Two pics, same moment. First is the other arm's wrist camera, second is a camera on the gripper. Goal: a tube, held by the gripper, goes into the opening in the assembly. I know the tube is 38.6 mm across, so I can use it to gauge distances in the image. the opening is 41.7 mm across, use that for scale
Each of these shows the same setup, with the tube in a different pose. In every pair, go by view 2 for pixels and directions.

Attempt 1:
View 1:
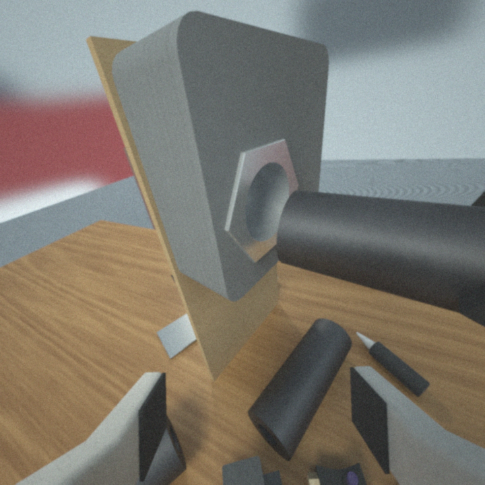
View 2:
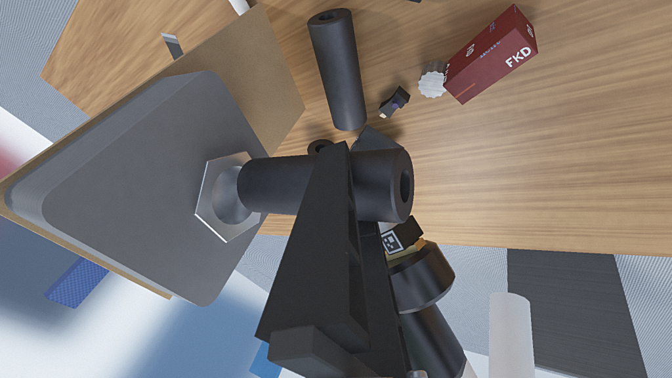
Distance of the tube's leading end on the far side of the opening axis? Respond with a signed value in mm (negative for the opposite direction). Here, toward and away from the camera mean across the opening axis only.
6.6
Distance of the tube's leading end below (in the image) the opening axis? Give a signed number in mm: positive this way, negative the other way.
-9.0
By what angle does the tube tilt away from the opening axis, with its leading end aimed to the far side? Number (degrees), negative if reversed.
5.0
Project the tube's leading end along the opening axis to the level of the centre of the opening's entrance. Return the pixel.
(245, 184)
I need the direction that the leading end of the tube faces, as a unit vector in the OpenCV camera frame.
[-0.86, -0.01, 0.51]
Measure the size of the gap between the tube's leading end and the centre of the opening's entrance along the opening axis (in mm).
13.4 mm

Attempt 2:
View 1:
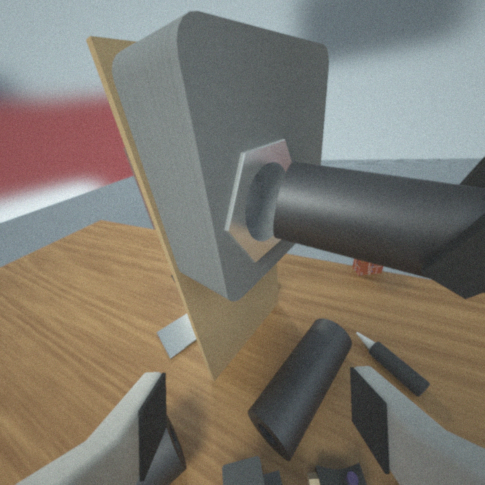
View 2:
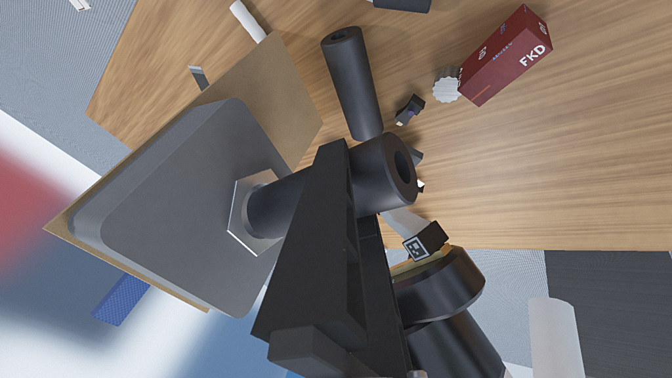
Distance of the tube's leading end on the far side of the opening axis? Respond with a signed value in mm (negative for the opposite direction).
-2.5
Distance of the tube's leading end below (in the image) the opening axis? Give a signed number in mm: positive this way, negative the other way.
0.9
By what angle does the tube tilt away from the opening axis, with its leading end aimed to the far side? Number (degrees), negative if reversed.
7.3
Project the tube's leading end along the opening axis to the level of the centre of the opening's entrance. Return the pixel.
(261, 212)
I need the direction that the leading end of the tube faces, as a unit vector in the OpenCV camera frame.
[-0.78, 0.27, 0.57]
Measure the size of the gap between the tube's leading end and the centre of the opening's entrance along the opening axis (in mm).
8.5 mm

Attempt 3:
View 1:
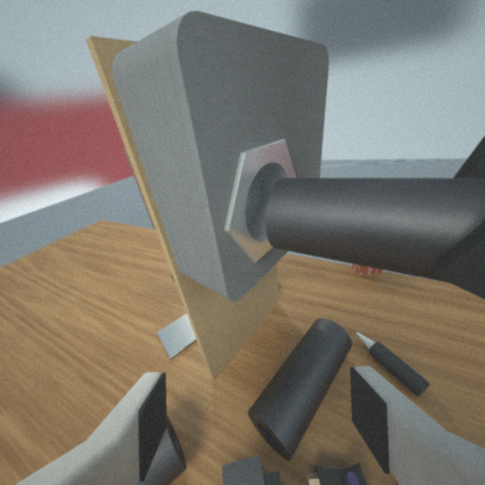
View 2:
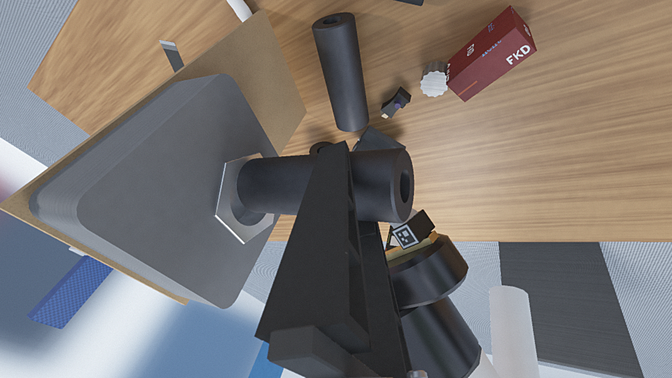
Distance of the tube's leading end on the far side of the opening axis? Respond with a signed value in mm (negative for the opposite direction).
0.9
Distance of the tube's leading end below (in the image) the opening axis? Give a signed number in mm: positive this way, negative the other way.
-8.4
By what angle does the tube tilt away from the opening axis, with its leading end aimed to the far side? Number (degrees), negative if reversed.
6.8
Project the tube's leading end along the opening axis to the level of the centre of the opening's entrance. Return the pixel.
(253, 185)
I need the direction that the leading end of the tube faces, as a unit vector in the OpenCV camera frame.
[-0.86, -0.01, 0.51]
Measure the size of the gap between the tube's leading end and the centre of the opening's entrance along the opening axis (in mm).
4.9 mm

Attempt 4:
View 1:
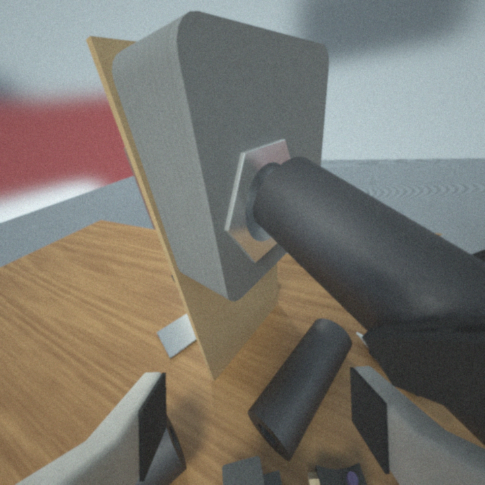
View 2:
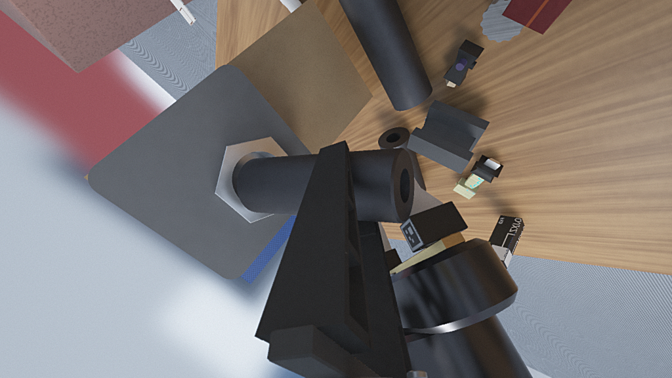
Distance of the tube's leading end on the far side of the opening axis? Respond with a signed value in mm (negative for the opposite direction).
-3.8
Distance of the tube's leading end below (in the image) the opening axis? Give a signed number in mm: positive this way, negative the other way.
4.6
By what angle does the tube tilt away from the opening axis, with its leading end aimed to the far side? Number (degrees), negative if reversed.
-24.2
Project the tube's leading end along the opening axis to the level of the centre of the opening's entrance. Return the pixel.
(255, 184)
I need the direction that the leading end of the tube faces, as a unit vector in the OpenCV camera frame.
[-0.86, -0.01, 0.51]
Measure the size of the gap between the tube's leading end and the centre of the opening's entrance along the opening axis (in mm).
8.7 mm

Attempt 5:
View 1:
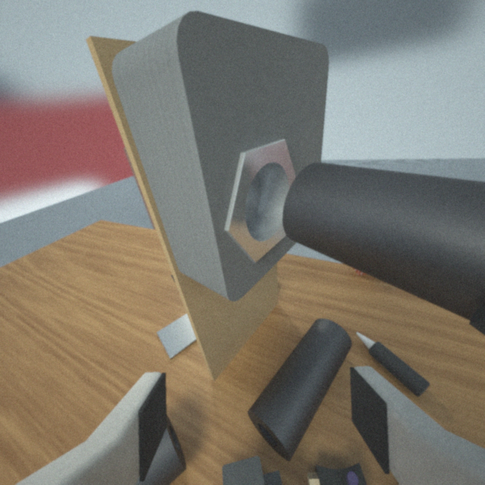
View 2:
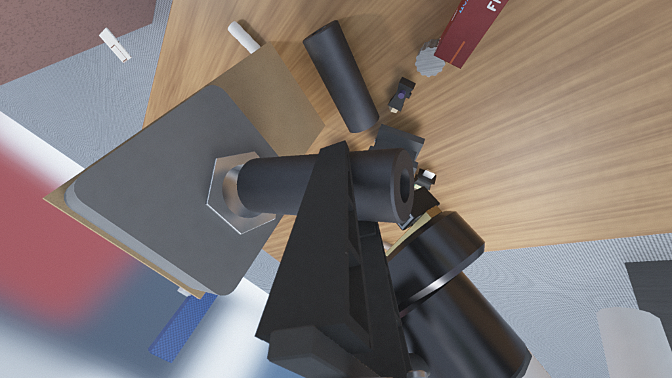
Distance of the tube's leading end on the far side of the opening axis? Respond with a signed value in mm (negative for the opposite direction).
-3.5
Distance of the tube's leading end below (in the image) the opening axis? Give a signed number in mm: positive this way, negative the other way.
-2.2
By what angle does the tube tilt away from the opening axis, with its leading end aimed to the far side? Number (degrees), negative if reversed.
-7.0
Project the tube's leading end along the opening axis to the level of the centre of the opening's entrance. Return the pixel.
(243, 189)
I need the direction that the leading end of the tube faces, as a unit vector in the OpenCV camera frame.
[-0.86, -0.01, 0.51]
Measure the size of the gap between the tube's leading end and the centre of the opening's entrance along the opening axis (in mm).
20.3 mm

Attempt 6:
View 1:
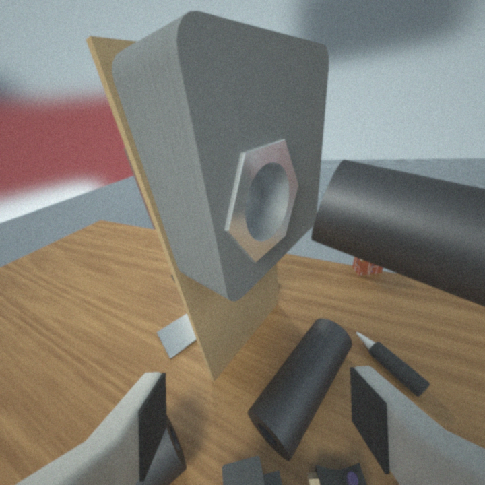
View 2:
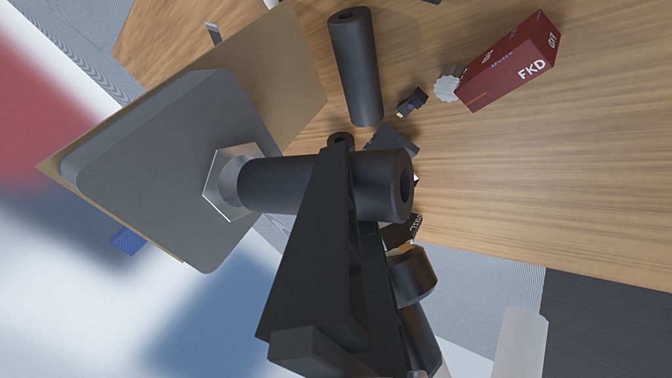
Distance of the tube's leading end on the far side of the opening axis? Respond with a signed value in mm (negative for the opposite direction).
-7.3
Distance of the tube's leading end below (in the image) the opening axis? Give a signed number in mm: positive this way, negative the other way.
-0.8
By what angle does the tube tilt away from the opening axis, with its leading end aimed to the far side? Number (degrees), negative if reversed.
-1.0
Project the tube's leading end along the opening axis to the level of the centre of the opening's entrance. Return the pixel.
(235, 178)
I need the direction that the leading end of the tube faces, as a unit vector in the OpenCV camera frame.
[-0.86, -0.01, 0.51]
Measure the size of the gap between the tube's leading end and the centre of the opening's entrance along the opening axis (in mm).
28.4 mm
